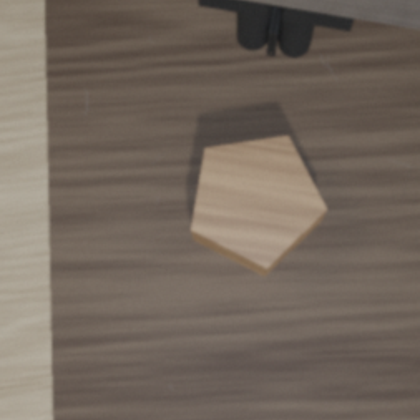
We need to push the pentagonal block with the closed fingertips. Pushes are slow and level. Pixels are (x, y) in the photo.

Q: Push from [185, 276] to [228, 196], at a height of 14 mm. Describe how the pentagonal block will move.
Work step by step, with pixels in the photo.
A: In the photo, it goes mostly up.
The center of mass is at [254, 204].
The push's line passes left of the center of mass.
Pushing up, left of the center of mass, turns it clockwise.
Answer: It slides, and turns clockwise by about 20° (seen from above).
